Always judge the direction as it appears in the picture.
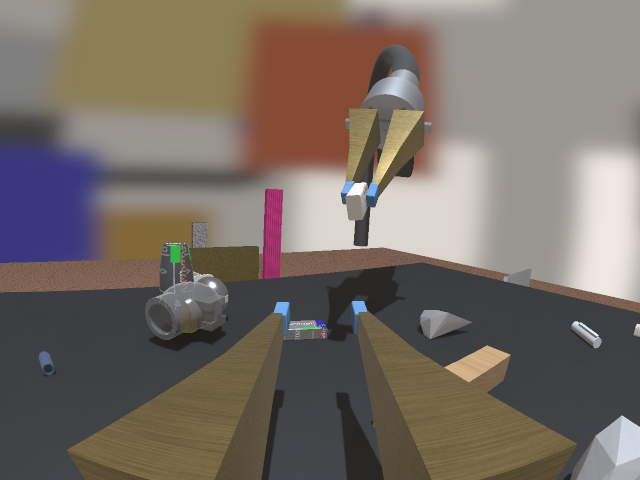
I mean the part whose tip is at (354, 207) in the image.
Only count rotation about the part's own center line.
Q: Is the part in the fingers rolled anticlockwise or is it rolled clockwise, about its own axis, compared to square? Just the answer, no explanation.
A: Anticlockwise

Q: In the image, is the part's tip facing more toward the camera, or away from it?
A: Toward

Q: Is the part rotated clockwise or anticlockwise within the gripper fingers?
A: Anticlockwise
